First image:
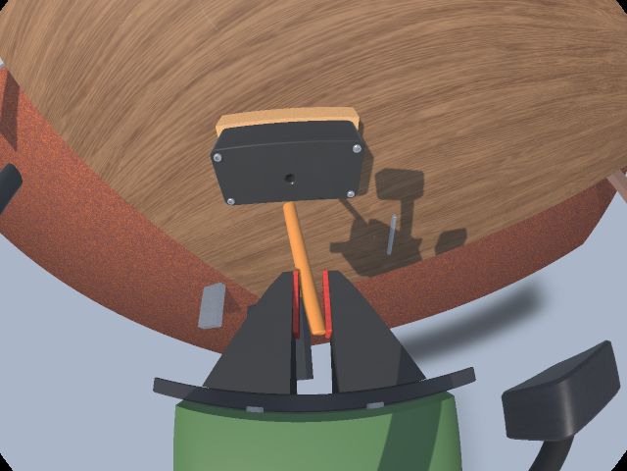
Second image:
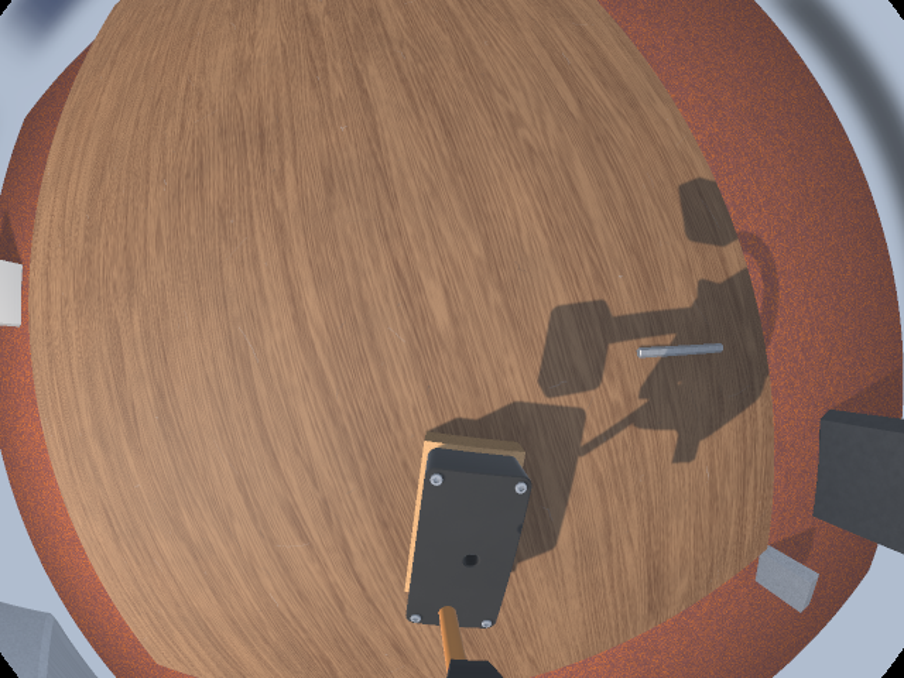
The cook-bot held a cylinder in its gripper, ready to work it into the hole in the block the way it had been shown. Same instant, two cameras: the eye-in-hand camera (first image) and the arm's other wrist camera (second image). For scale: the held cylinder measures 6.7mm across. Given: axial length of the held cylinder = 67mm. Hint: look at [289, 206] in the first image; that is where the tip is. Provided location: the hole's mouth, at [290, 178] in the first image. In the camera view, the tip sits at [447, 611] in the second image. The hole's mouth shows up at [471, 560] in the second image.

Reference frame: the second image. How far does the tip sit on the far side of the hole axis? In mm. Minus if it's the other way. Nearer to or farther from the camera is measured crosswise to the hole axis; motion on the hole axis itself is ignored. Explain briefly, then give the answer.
The second image: tip at [447, 611], hole at [471, 560]
The first image: tip at [289, 206], hole at [290, 178]
Let g be the gap along the axis, d the offset away from the second image's camera, and s the offset to the right in the second image
s ≈ -12.1 mm
In the second image it looks 20.6 mm out along the axis: 0.59 g + 0.81 d + 0.05 s = 20.6
In the first image it looks -0.8 mm across the axis (right is positive): -0.96 d + 0.26 s = -0.8
Solving: g = 39.3 mm, d = -2.4 mm
Final answer: -2.4

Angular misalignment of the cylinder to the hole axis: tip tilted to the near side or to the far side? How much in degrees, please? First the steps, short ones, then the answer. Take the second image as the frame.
Tip at [447, 611]
20 mm back along its center line: [452, 642]
If it were straight, that would be at [447, 647]
The difference has a component of 4.5 px to the near side
At about 1.67 px/mm, that's 4.5 / 1.67 = 2.7 mm
Its tail end leans asin(2.7 / 20) = 8° that way, so its tip points to the far side
Final answer: far side, 8°

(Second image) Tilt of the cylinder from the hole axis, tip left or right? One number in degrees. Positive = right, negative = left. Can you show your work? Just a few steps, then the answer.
Tip at [447, 611]
20 mm back along its center line: [452, 642]
If it were straight, that would be at [447, 647]
The difference has a component of 5.2 px right
At about 2.95 px/mm, that's 5.2 / 2.95 = 1.8 mm
Its tail end leans asin(1.8 / 20) = 5° that way, so its tip points left
Final answer: -5

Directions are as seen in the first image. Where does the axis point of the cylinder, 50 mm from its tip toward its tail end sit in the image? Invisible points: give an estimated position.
[309, 295]

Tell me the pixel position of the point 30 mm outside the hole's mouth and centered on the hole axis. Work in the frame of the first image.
[290, 209]

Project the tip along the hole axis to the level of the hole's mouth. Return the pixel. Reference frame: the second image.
[446, 558]

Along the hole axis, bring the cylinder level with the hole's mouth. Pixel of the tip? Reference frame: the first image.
[289, 163]

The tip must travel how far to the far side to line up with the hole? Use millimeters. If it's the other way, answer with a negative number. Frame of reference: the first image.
+12.3

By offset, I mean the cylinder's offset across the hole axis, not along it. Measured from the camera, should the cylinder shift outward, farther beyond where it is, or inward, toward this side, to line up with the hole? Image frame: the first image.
Outward
